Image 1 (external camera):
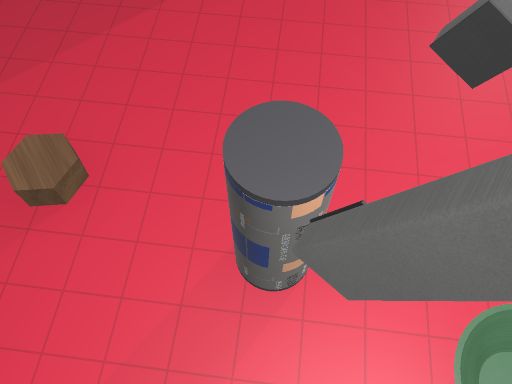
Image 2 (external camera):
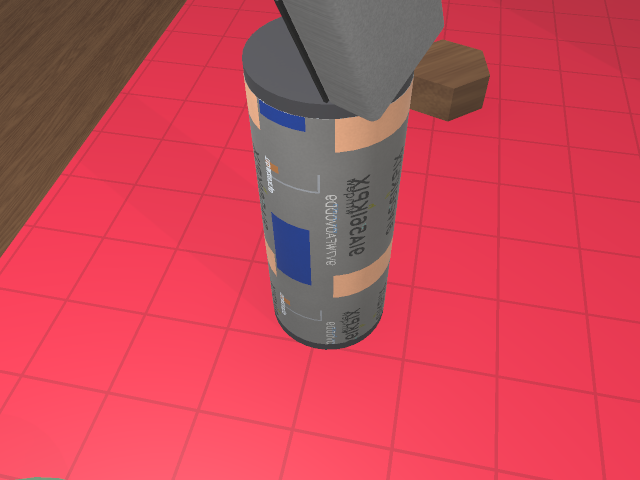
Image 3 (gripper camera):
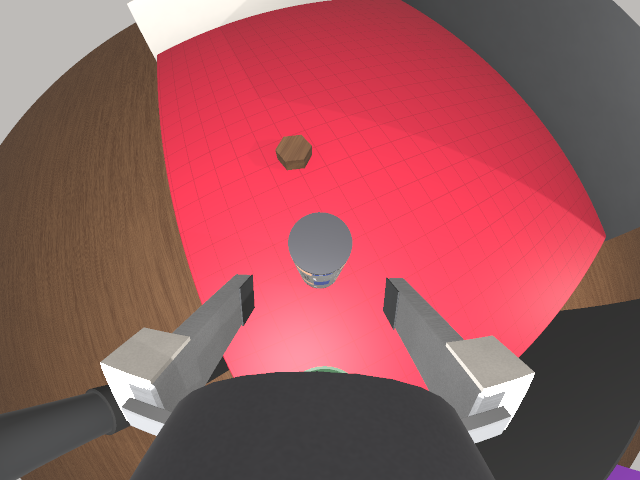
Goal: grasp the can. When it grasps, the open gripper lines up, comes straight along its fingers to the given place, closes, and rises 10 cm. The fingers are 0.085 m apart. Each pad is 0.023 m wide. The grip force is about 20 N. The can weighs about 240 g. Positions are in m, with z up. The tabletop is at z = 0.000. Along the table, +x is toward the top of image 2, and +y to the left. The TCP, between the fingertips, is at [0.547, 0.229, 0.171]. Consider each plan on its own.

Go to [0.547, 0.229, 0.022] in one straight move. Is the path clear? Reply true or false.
true

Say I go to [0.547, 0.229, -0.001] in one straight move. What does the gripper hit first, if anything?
The table

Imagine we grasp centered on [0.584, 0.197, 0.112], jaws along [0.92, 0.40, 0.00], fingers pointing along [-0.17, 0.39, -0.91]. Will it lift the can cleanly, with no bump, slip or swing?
Yes

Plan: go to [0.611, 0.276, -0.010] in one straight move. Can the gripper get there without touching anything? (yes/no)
no

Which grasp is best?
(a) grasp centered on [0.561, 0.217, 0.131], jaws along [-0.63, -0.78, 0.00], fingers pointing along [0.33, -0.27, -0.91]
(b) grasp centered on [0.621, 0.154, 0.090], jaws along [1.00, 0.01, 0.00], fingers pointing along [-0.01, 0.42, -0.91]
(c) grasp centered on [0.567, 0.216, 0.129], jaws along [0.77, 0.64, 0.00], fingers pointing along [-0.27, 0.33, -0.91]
(c)

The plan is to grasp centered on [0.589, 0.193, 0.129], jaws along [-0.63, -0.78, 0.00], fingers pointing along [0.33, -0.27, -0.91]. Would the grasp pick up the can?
Yes

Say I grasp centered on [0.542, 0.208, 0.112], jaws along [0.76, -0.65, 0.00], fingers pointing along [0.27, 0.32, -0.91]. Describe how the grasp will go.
A finger hits the can on the way in.

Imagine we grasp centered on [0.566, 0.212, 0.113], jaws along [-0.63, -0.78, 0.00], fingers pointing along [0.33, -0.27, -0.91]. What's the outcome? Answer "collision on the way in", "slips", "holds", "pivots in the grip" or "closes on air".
holds

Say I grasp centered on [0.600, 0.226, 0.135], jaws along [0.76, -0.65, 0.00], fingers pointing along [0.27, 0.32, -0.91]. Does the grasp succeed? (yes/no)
no

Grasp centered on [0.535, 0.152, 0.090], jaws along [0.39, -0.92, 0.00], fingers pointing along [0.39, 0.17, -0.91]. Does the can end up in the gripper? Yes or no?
No
